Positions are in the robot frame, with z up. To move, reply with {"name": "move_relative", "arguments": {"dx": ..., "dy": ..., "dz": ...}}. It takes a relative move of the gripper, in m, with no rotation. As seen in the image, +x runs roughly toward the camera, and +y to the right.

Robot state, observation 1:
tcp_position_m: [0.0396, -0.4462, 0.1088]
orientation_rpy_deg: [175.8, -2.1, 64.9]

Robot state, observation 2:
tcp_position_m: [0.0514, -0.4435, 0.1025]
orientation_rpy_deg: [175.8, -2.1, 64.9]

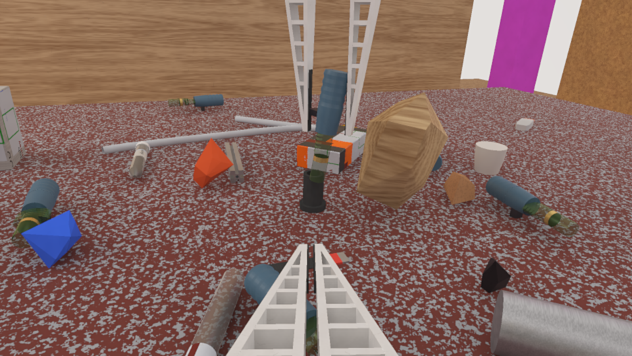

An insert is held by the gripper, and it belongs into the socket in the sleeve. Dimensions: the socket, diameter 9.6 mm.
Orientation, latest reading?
[175.8, -2.1, 64.9]

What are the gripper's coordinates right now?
[0.0514, -0.4435, 0.1025]

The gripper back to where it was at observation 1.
{"name": "move_relative", "arguments": {"dx": -0.0118, "dy": -0.0027, "dz": 0.0063}}
